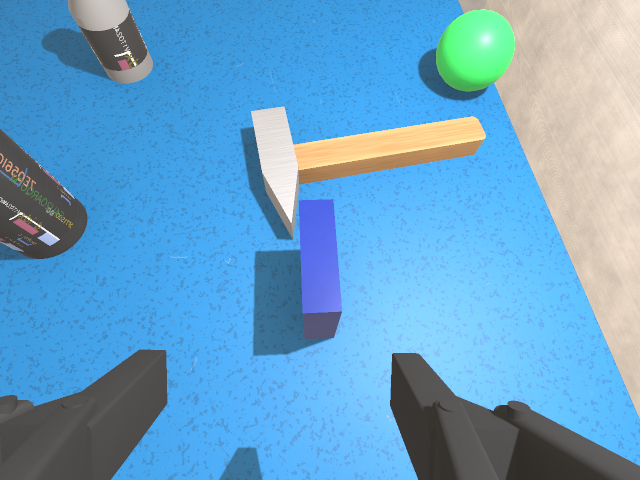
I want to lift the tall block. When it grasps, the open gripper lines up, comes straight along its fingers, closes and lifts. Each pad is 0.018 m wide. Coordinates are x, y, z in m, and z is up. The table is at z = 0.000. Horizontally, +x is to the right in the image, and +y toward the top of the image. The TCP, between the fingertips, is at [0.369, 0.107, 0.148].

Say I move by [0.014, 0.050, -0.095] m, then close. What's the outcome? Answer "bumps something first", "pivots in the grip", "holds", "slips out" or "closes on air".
holds
